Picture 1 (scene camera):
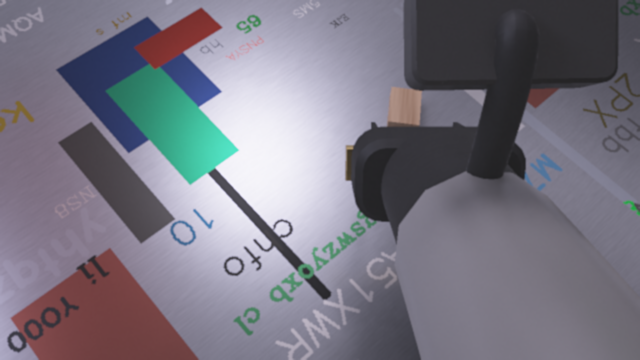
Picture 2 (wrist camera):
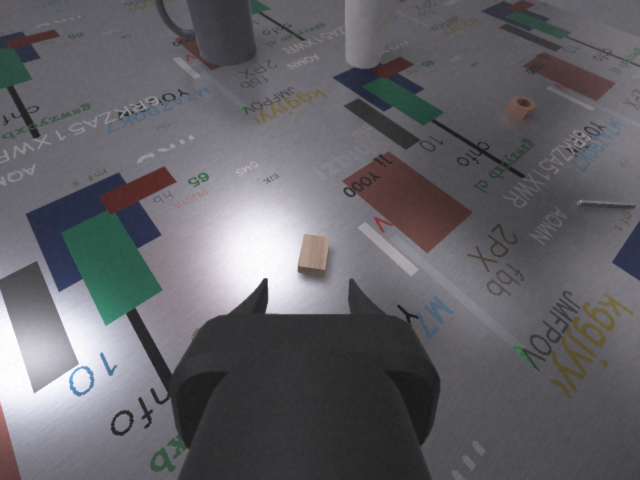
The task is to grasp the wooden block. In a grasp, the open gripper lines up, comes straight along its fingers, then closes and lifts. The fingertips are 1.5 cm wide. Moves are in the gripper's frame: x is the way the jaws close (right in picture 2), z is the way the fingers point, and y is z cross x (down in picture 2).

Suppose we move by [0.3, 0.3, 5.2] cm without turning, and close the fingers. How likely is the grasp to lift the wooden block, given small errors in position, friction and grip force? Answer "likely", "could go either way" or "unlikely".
could go either way
